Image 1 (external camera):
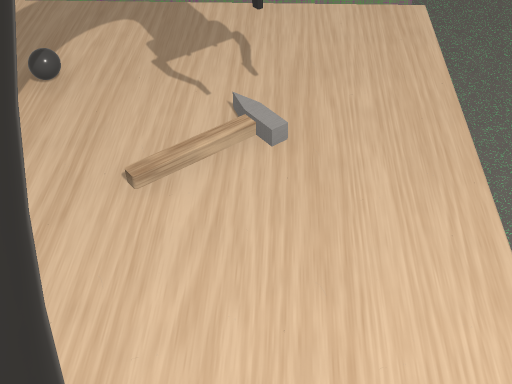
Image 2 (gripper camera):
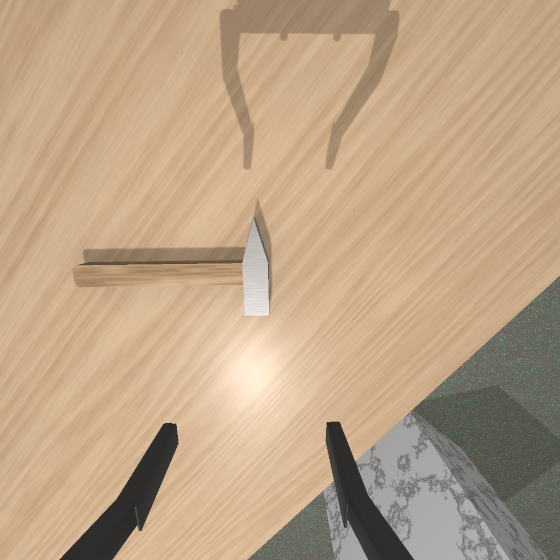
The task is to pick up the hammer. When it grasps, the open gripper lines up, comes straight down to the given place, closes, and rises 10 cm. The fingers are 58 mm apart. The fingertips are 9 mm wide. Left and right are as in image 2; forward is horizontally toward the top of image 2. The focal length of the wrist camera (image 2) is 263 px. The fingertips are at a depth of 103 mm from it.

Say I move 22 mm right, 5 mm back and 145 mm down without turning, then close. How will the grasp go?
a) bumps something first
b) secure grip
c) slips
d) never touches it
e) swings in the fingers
a

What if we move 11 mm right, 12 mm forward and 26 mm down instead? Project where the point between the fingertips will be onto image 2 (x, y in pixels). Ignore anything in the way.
[280, 367]

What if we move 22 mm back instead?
[253, 475]
